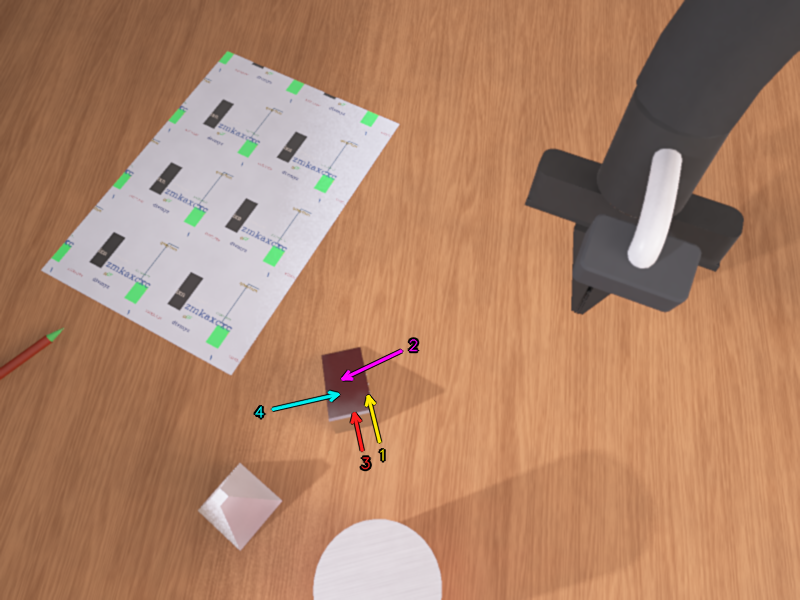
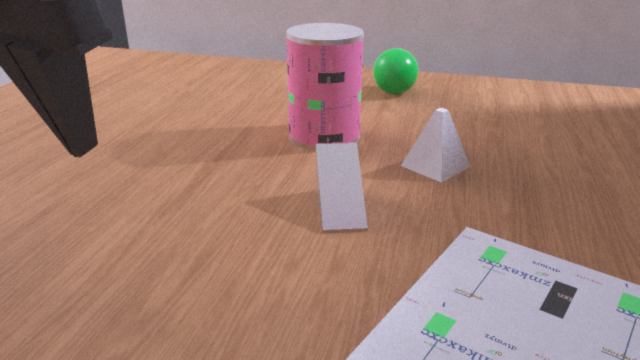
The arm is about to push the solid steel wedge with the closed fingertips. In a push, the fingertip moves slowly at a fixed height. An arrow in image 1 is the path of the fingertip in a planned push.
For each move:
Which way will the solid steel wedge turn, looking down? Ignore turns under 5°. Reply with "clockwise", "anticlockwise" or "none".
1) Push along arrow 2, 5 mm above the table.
anticlockwise
